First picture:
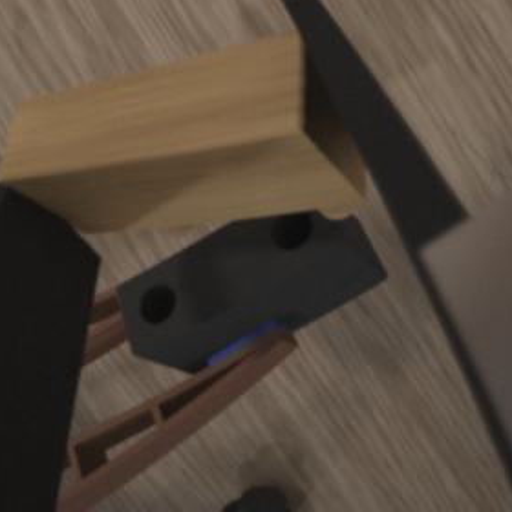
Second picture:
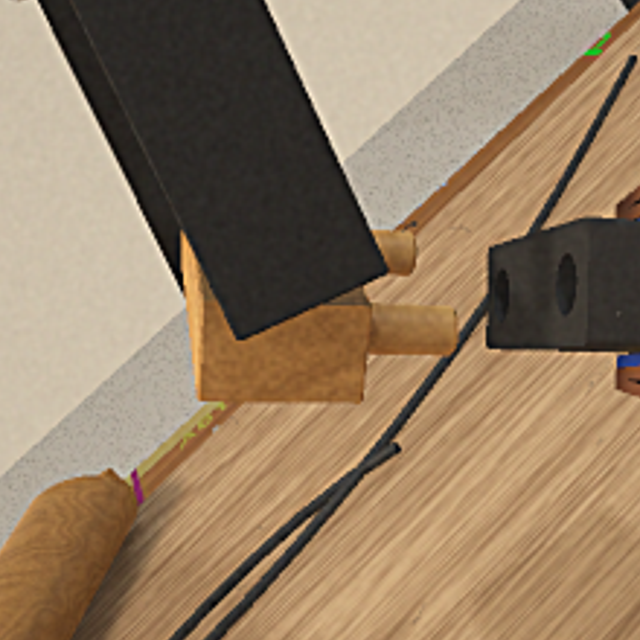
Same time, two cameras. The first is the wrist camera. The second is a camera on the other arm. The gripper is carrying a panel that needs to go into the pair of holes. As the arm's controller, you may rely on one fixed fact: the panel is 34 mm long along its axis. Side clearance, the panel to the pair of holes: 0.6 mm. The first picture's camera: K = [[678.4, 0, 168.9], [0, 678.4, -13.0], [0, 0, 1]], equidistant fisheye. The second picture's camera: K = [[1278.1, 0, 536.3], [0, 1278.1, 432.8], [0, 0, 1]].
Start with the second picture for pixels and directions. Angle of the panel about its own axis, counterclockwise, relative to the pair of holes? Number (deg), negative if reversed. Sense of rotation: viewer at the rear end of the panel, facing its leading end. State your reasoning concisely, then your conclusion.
Across its leading end, its midline runs from (429, 310) to (434, 269)
Matched to the pair of holes, that would run from (431, 312) to (432, 267)
So it's rolled about 26° clockwise
Answer: -26

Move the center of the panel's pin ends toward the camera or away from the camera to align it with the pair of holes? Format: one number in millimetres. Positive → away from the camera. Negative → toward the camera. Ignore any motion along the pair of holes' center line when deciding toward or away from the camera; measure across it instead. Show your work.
The second picture: leading end at (431, 290), pair of holes at (531, 290)
The first picture: leading end at (256, 212), pair of holes at (222, 268)
Let g be the gap along the axis, d the offset away from the second picture's camera, and s the offset downward in the second picture
s ≈ 0.5 mm
In the second picture it looks 14.3 mm out along the axis: 0.95 g + 0.31 d = 14.3
In the first picture it looks -10.5 mm across the axis (down is positive): -0.79 d - 0.61 s = -10.5
Solving: g = 10.8 mm, d = 12.9 mm
Answer: -12.9

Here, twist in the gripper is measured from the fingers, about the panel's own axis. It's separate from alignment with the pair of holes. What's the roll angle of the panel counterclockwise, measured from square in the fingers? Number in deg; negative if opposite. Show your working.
Across its leading end, its midline runs from (429, 310) to (434, 269)
Square in the fingers, that would run from (431, 312) to (432, 267)
So it's rolled about 26° clockwise
Answer: -26
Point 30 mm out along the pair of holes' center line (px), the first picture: (120, 206)
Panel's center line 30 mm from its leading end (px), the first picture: (149, 127)
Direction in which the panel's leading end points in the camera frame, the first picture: [0.54, 0.59, 0.59]
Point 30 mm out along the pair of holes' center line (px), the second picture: (311, 281)
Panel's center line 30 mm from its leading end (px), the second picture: (218, 281)
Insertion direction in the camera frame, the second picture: [0.95, 0.00, 0.31]
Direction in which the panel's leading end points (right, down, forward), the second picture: [0.95, 0.00, 0.31]
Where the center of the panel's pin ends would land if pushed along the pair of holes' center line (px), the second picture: (504, 293)
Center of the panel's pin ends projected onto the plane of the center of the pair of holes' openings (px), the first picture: (285, 234)
